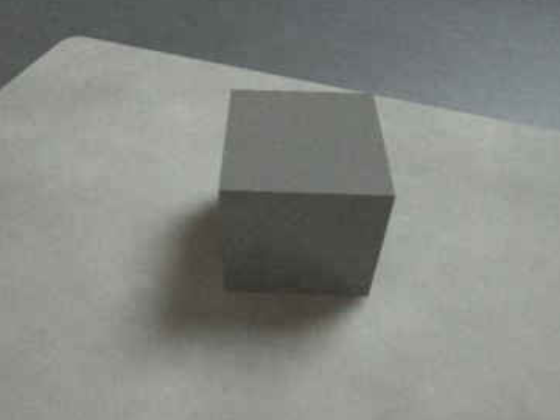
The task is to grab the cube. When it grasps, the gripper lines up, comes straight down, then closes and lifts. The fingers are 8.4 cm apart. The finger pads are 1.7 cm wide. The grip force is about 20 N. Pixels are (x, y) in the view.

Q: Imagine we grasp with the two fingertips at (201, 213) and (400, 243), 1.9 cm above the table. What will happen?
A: It's held firmly, and lifts cleanly.
